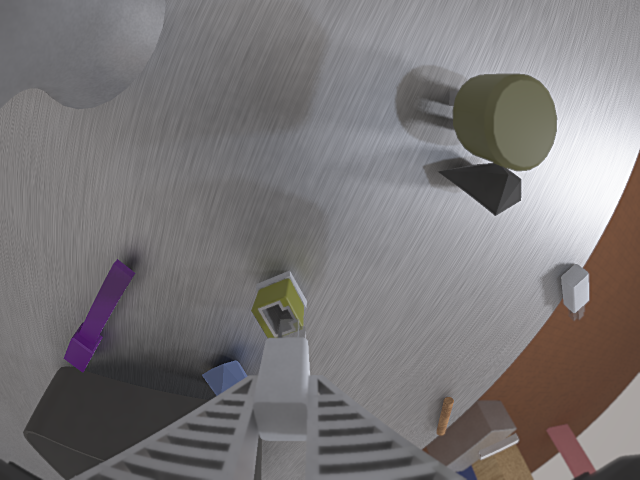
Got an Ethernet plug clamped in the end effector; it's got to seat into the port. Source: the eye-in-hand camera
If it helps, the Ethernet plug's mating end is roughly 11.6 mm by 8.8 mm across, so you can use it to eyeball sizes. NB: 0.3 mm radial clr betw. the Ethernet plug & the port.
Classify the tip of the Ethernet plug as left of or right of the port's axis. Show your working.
Leading end at (290, 332), port at (277, 319)
Gap along the axis ≈ 6.2 mm
Pushed straight in, it lands at (291, 323)
Its miss has a component of 15.0 px right
Scale that way ≈ 2.6 px/mm
Offset = 15.0 / 2.6 = 5.8 mm
So: Right
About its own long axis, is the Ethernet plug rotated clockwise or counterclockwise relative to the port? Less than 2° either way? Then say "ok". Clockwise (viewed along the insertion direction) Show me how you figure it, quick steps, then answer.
Across its leading end, its midline runs from (278, 332) to (302, 331)
Matched to the port, that would run from (280, 335) to (301, 328)
So it's rolled about 22° clockwise
So: Clockwise
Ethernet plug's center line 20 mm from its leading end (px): (287, 366)
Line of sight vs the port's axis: 32°
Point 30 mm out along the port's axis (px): (267, 369)
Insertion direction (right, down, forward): [-0.02, -0.28, 0.96]
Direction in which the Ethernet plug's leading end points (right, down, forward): [-0.03, -0.28, 0.96]
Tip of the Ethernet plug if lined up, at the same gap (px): (275, 328)
